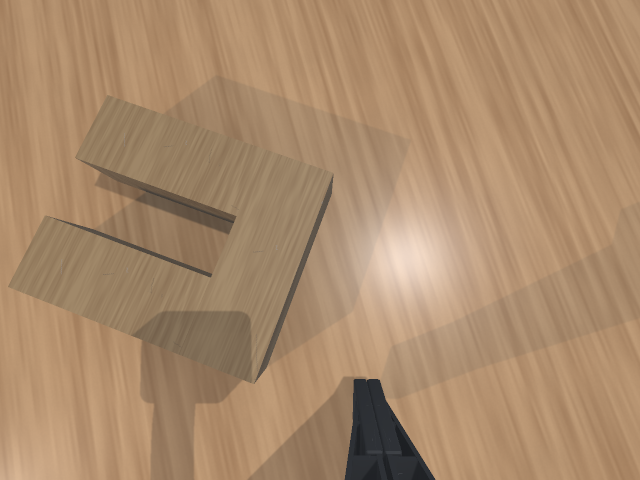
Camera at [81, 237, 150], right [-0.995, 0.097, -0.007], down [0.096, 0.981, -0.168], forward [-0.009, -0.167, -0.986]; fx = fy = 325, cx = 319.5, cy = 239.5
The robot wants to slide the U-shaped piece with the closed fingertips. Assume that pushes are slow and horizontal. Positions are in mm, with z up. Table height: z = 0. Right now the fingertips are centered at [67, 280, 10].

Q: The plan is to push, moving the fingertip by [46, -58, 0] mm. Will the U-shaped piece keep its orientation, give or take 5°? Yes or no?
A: Yes

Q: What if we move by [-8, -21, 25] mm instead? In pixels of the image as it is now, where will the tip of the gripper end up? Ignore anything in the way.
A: [391, 353]

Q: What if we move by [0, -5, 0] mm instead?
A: [364, 386]
